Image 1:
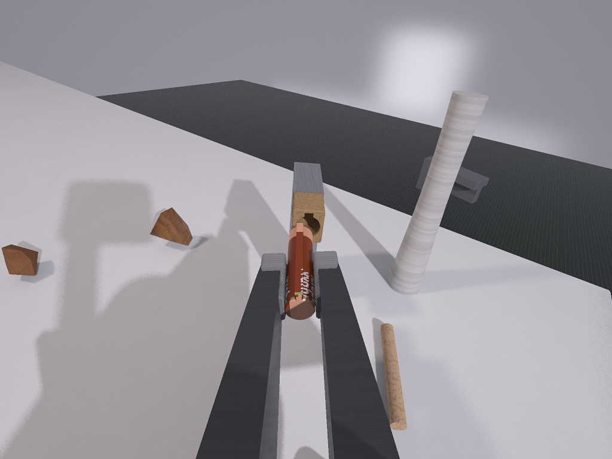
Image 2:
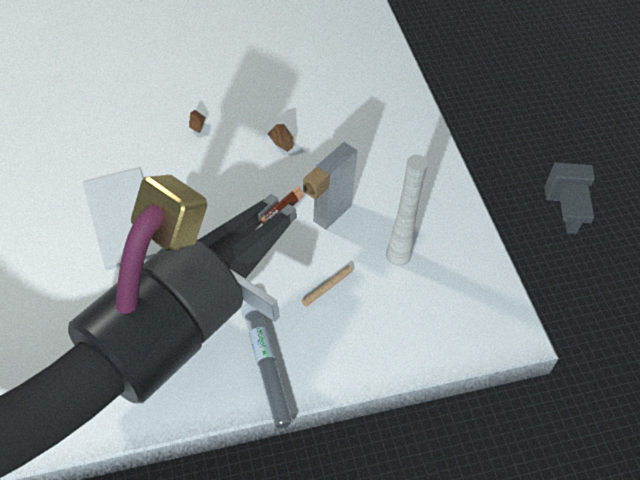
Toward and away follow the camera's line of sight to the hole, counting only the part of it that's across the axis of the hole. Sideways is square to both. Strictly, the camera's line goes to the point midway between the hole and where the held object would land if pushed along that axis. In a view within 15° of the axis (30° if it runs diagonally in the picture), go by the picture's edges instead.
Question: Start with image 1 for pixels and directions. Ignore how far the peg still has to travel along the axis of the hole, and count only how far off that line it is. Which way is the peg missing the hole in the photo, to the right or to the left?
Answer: It's missing it to the left.
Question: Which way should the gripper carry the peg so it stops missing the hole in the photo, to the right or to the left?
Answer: It should carry it to the right.
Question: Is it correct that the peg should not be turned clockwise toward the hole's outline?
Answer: No
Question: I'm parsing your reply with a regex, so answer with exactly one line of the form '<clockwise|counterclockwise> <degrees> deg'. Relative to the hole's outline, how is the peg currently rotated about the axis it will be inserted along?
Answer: counterclockwise 7 deg
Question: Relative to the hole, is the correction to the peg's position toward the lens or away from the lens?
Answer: Away from the lens
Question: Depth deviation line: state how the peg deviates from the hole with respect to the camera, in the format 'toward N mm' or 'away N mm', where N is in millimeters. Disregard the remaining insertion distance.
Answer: toward 1.4 mm
